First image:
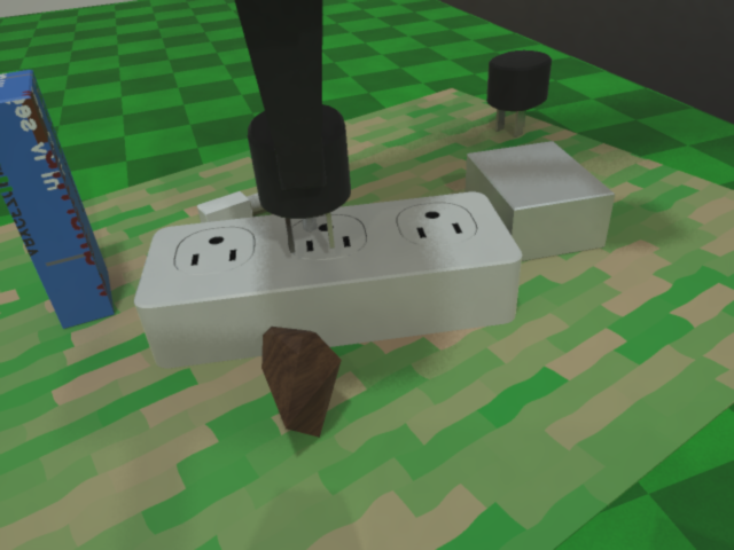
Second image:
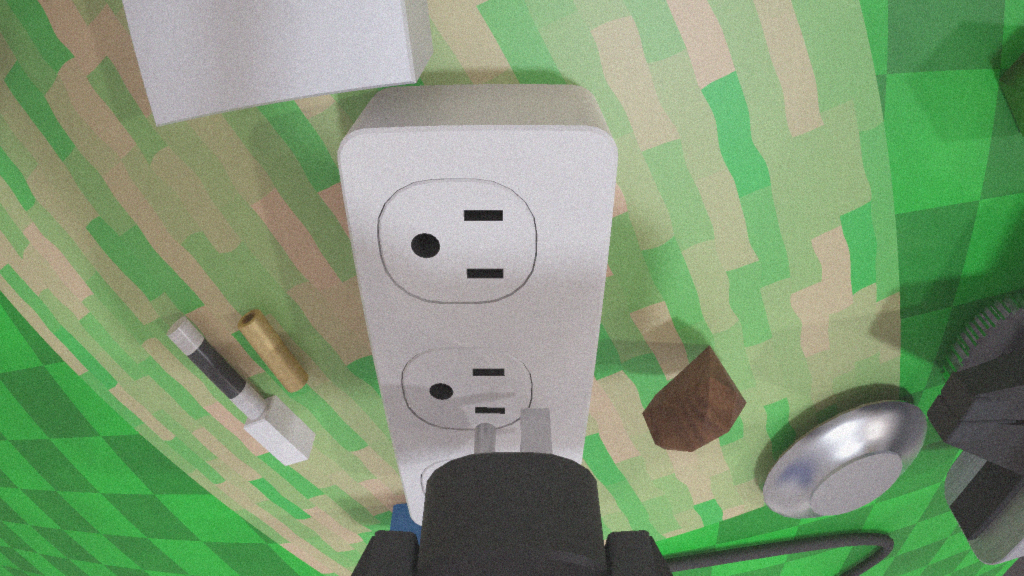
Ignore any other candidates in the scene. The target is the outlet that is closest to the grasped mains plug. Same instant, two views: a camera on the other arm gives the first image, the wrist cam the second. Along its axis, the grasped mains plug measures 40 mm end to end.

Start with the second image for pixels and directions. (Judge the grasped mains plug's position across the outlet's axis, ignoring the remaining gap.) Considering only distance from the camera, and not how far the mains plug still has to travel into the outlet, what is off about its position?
It is too far from the camera
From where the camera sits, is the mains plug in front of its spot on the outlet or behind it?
behind
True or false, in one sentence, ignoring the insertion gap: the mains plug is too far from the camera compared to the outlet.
True, it is too far from the camera.
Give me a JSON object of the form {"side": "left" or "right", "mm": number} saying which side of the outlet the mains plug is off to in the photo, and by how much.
{"side": "right", "mm": 10.4}
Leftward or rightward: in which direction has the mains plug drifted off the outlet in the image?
Rightward
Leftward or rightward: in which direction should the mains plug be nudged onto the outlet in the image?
Leftward
